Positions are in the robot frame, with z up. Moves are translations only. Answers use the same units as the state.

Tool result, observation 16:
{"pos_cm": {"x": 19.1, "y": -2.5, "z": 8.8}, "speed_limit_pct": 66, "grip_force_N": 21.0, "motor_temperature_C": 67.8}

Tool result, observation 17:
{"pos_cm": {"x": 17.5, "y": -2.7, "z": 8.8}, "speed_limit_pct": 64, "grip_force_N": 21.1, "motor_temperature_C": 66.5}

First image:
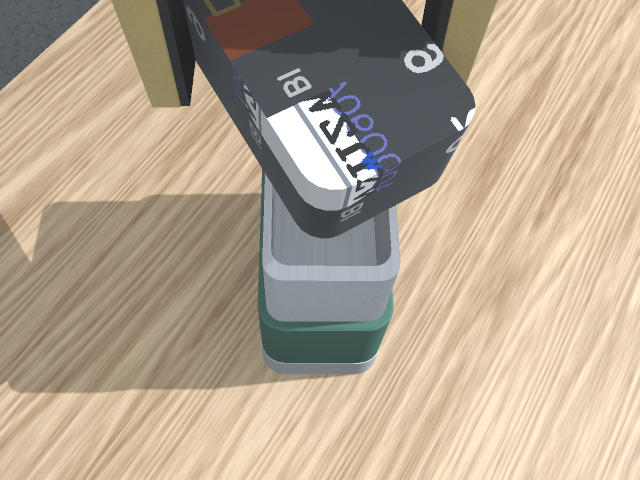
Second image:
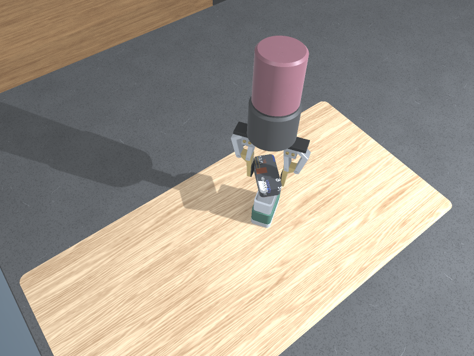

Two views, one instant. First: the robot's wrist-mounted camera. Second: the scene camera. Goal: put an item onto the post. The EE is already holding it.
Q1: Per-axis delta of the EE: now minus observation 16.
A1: {"x": -1.6, "y": -0.2, "z": 0.0}
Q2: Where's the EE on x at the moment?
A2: 17.5
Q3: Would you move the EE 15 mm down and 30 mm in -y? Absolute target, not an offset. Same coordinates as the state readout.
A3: {"x": 17.5, "y": -5.7, "z": 7.3}
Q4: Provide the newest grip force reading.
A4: 21.1 N
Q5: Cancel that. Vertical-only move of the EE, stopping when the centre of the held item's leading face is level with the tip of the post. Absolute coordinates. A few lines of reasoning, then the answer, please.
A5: Now at {"x": 17.5, "y": -2.7, "z": 8.8}
Move by {"x": 0.0, "y": 0.0, "z": -2.1}
x: 17.5 + 0.0 = 17.5
y: -2.7 + 0.0 = -2.7
z: 8.8 - 2.1 = 6.7
Answer: {"x": 17.5, "y": -2.7, "z": 6.7}
